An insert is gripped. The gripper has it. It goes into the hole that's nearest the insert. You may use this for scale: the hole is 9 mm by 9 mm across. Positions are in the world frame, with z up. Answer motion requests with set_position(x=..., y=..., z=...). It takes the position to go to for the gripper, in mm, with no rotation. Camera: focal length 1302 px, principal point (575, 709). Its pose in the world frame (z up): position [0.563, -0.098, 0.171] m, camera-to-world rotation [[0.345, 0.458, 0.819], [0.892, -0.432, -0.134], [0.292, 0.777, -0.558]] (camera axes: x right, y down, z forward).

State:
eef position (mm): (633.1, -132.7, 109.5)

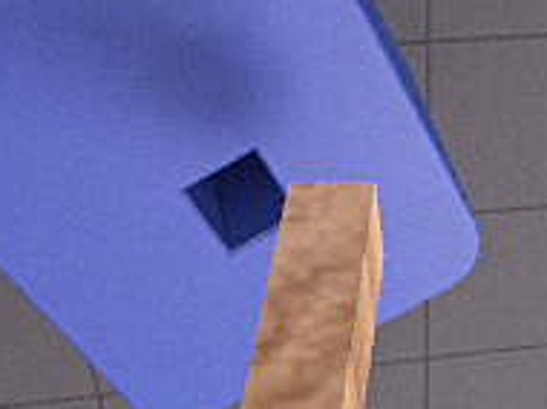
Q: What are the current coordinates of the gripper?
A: (633.1, -132.7, 109.5)
